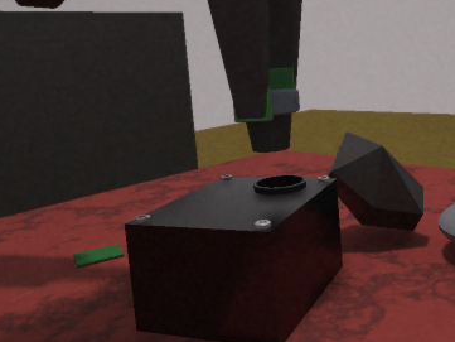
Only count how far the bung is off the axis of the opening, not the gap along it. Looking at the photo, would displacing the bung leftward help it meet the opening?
No
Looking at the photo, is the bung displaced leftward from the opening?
Yes
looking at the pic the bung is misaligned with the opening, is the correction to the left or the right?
to the right
